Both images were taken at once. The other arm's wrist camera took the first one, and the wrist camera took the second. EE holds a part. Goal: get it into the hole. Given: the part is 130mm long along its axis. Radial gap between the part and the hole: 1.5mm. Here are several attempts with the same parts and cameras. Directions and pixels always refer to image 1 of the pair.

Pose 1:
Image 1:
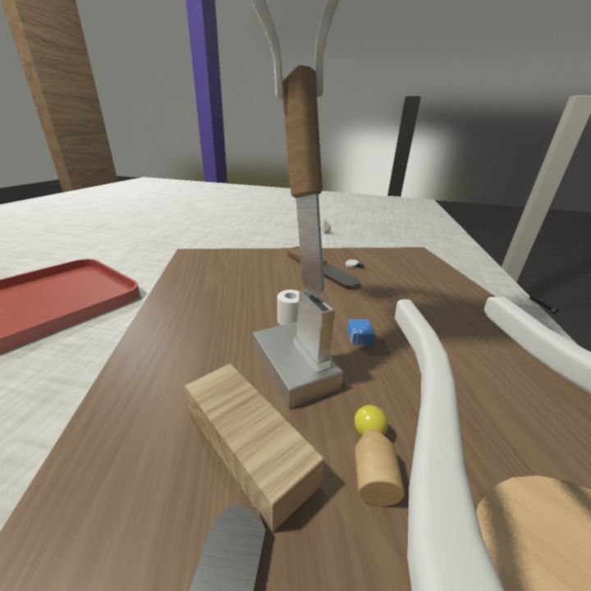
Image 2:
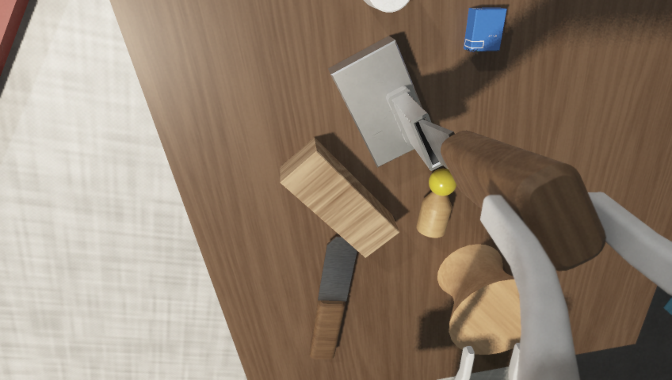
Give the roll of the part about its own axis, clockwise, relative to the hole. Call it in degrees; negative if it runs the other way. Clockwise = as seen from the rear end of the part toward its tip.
-3
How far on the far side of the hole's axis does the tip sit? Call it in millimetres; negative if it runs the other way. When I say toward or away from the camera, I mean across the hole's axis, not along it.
2.6
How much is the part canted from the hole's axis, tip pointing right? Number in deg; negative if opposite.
8
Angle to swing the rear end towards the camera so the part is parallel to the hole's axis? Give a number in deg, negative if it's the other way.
14
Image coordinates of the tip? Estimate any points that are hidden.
(313,295)
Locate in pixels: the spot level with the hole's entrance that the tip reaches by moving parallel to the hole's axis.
(313,298)
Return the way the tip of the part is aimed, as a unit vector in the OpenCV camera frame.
[0.09, 0.97, 0.25]

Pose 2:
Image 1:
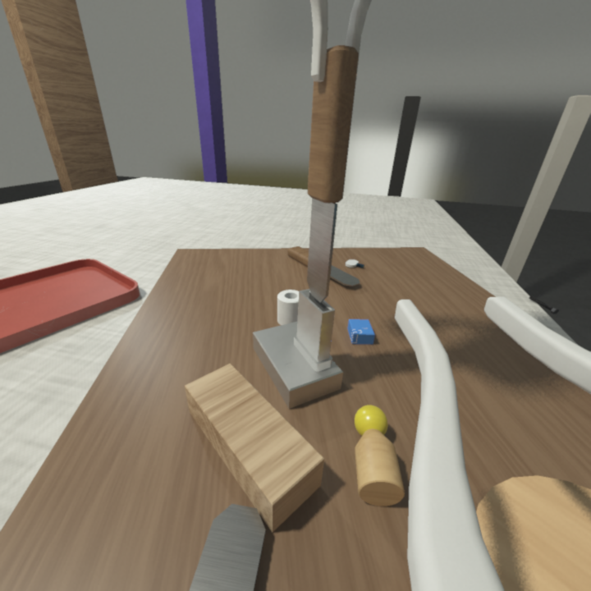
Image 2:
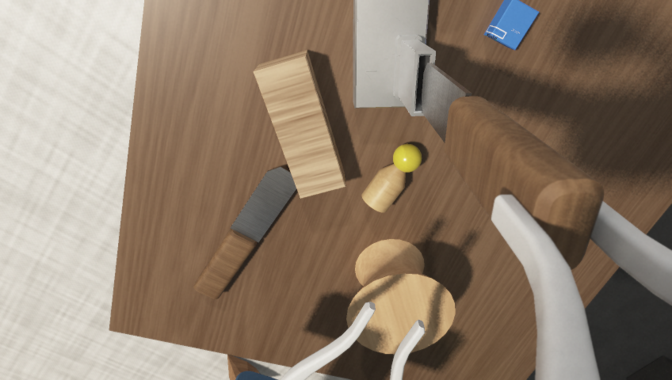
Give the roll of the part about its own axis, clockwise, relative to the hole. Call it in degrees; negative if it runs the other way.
0
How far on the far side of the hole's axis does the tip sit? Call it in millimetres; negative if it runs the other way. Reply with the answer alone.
0.0
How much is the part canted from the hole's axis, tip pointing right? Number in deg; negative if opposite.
0
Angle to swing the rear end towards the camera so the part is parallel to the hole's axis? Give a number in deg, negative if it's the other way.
0
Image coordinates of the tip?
(316,298)
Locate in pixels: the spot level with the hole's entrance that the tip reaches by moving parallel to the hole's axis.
(316,300)
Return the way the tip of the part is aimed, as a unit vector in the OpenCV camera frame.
[-0.04, 0.88, 0.48]

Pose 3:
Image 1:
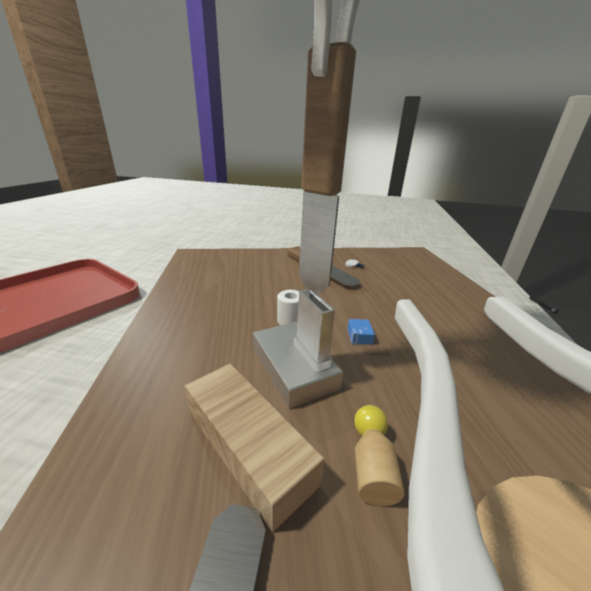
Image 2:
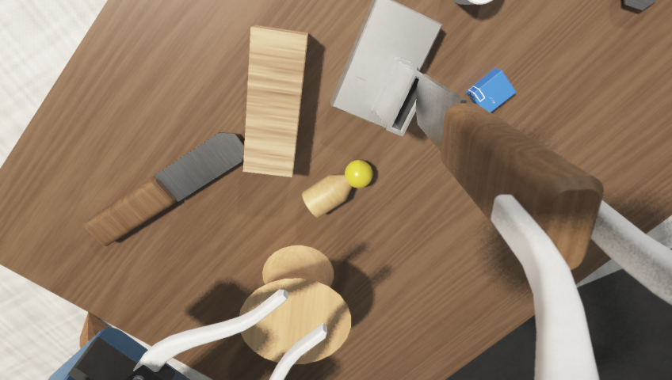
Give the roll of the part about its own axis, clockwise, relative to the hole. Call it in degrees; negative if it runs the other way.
-24
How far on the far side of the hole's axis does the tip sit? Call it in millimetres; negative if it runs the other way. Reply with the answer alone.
5.8
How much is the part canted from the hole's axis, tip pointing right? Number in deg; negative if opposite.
0
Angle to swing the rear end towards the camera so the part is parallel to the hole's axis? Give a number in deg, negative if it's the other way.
0
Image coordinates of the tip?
(313,290)
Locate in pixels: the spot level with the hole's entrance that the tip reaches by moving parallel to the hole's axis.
(312,295)
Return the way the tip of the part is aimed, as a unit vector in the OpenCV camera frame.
[-0.04, 0.87, 0.48]
